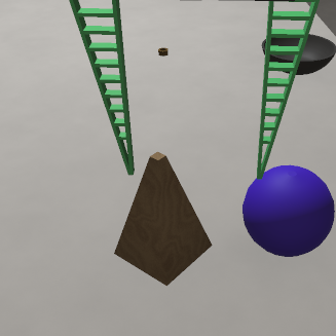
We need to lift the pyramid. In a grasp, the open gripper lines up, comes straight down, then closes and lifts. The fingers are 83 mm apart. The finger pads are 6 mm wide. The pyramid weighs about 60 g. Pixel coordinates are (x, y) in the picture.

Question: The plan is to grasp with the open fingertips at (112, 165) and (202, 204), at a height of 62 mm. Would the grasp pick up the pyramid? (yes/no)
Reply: yes
